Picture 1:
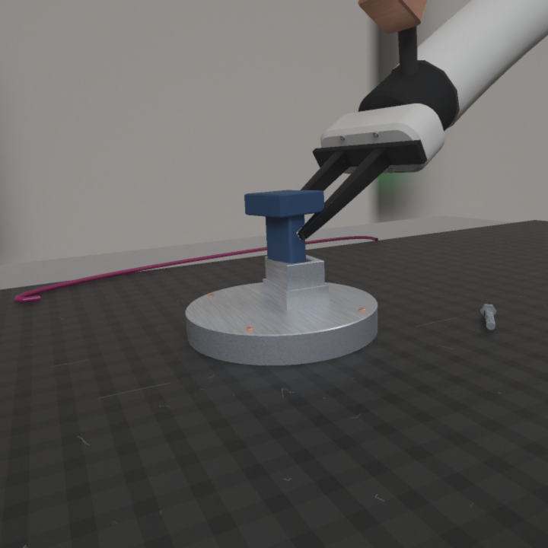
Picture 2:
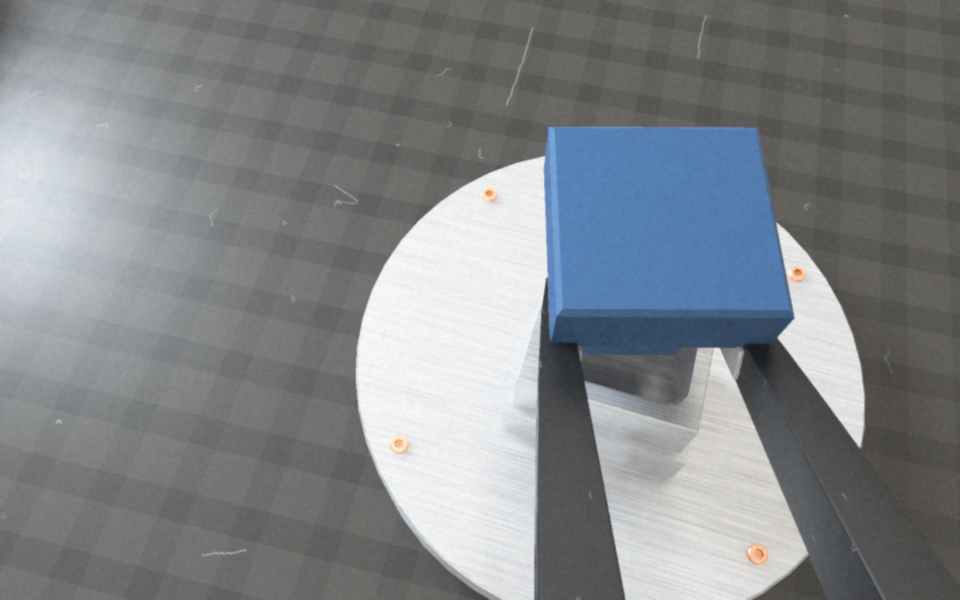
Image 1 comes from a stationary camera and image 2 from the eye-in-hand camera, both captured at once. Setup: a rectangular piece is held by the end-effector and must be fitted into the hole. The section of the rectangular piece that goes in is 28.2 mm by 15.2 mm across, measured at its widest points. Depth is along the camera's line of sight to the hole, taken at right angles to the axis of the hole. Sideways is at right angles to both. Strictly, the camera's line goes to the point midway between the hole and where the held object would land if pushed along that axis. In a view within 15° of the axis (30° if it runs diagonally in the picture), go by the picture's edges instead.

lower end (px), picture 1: x=286, y=259
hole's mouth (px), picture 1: x=293, y=258
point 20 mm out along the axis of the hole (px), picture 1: x=292, y=230
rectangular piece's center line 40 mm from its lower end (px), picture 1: x=284, y=203
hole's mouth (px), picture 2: x=619, y=348
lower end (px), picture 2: x=620, y=324
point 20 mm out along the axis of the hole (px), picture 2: x=635, y=311
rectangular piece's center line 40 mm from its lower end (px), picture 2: x=655, y=236
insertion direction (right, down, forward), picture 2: [0.00, 0.44, 0.90]
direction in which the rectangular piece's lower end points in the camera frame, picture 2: [0.00, 0.44, 0.90]
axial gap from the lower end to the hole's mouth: 0 mm
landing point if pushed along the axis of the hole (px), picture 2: x=620, y=324
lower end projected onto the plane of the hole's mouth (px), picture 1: x=286, y=259
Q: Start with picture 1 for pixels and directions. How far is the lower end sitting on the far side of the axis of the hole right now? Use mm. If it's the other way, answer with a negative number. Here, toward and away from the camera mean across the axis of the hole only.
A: -4
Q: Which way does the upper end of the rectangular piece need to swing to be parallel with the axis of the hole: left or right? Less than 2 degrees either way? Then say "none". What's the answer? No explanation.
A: none
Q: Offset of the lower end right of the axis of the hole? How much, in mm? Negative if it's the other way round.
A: -5
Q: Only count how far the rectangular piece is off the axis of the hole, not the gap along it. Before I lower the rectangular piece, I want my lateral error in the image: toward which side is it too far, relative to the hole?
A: The left.
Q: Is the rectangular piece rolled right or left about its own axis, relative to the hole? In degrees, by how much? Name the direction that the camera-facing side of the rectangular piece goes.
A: right, 17 degrees
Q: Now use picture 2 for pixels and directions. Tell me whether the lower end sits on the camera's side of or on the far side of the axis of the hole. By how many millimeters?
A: far side, 6 mm
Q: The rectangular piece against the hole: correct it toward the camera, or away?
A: toward the camera
